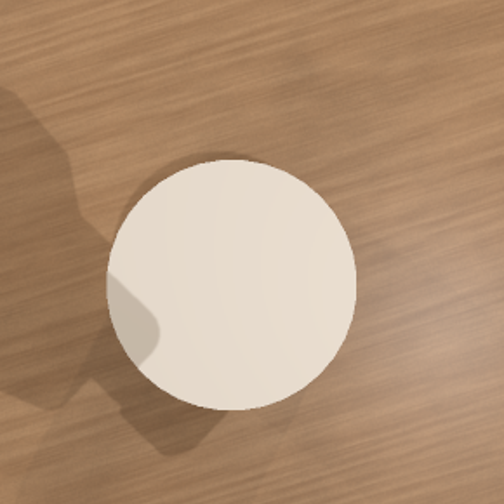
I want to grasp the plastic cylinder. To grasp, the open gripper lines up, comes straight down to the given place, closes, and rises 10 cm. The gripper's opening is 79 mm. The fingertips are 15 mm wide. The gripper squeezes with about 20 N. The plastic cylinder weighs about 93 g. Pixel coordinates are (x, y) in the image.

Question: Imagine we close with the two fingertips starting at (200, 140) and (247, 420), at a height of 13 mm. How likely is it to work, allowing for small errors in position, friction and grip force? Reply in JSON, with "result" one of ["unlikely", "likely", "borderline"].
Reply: {"result": "likely"}
